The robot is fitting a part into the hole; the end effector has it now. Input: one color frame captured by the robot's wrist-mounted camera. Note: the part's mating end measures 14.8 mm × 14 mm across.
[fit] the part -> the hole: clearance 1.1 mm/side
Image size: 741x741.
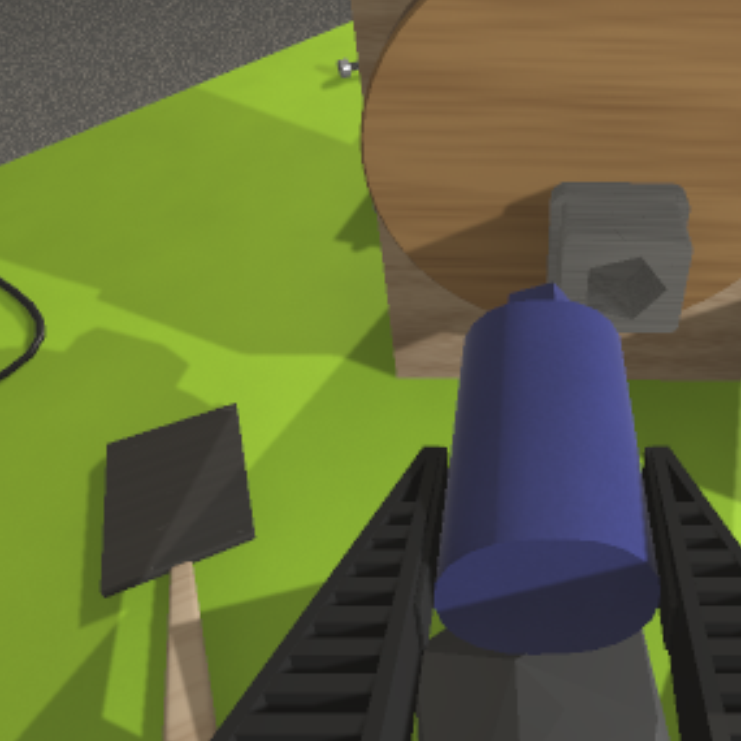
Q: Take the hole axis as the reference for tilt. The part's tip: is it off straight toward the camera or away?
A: Away, by 2.8°.
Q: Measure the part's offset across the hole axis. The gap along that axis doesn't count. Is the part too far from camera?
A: No
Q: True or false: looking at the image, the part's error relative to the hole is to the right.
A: False
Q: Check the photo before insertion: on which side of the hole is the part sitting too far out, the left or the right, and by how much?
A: The left, 16.6 mm
